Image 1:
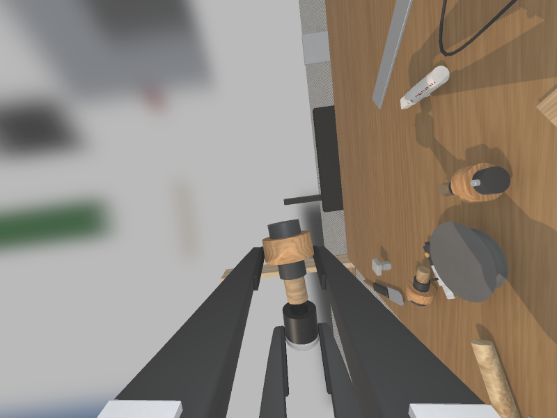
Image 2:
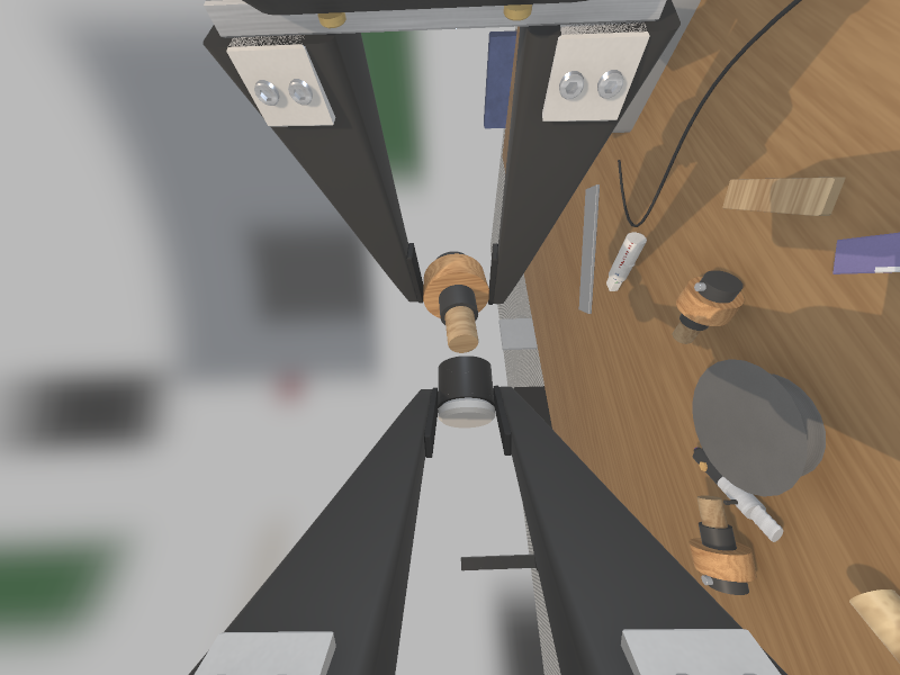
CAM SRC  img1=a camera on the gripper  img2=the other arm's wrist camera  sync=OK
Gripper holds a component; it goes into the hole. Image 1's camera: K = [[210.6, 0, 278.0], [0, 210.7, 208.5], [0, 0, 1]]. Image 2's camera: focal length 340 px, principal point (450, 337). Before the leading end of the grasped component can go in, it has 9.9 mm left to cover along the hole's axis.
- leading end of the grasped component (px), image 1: (298, 299)
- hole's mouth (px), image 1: (299, 308)
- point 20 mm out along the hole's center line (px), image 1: (296, 282)
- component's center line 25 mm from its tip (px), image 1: (291, 264)
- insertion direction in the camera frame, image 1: [0.11, 0.99, 0.12]
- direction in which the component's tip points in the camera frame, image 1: [0.19, 0.98, -0.01]
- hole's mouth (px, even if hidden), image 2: (464, 368)
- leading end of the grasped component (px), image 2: (463, 344)
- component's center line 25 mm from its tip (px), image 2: (457, 305)
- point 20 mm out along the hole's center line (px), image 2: (463, 331)
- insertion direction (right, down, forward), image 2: [0.01, 0.85, -0.52]
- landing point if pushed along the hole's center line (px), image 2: (464, 363)
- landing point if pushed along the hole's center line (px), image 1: (299, 312)
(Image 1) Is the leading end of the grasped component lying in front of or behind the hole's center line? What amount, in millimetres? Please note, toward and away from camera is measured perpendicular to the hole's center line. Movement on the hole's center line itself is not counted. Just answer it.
5 mm in front
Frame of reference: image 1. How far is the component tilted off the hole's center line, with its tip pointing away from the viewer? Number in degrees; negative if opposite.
-7
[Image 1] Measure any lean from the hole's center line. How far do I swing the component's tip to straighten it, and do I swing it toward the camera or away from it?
7°, away from the camera
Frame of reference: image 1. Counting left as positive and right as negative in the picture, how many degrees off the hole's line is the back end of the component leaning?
5°
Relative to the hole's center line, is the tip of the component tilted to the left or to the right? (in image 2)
right
